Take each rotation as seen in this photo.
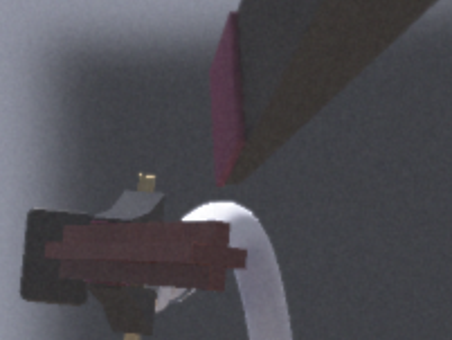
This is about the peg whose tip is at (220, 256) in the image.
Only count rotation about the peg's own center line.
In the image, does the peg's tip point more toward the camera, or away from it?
Toward
